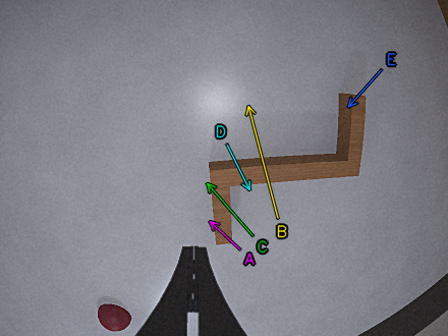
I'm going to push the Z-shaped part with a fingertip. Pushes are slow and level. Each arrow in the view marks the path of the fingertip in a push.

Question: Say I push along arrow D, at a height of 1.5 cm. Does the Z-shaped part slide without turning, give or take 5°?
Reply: No
